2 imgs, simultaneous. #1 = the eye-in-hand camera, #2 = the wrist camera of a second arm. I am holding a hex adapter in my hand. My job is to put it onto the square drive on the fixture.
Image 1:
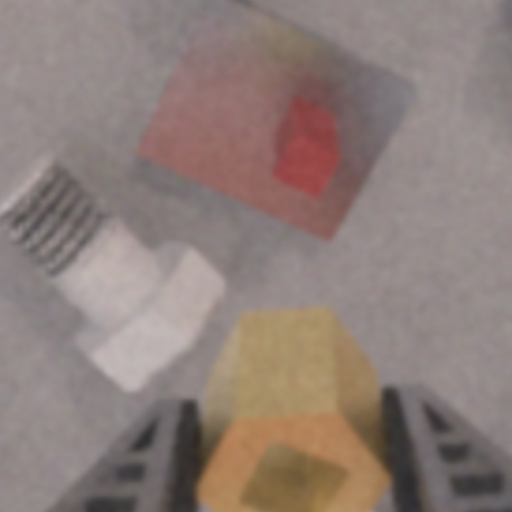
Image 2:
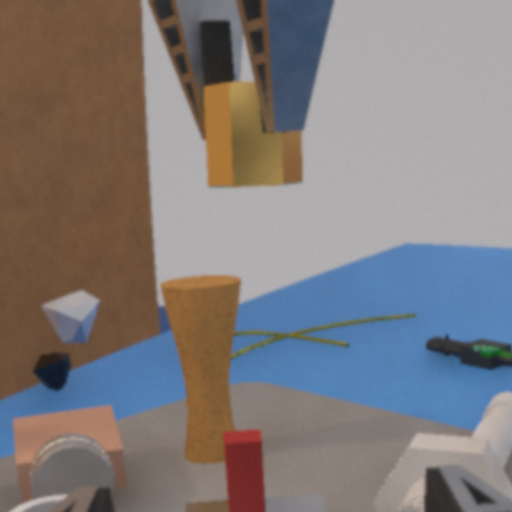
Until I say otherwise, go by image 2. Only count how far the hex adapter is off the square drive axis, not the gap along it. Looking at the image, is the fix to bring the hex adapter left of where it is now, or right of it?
The fix is to bring it left.
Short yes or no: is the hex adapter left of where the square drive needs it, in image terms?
No
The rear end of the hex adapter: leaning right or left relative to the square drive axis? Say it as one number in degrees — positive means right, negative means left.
0
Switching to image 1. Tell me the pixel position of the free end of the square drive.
(306, 167)
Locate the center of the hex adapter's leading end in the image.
(291, 372)
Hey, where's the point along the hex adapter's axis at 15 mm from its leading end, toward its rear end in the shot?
(292, 439)
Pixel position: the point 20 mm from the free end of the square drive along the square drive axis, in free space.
(308, 208)
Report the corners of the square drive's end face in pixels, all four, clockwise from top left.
(295, 134), (341, 156), (317, 199), (272, 177)
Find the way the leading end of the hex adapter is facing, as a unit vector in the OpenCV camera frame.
[-0.05, -0.54, 0.84]
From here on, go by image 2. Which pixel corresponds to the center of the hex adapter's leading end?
(255, 184)
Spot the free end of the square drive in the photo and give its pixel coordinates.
(242, 436)
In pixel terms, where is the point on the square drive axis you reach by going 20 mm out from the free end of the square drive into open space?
(238, 359)
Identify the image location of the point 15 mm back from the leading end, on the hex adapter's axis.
(253, 122)
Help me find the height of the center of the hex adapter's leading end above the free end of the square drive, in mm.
63
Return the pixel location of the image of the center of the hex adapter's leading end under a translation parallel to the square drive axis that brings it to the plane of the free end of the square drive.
(266, 435)
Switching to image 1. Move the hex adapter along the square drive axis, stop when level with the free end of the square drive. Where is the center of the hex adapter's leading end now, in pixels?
(289, 194)
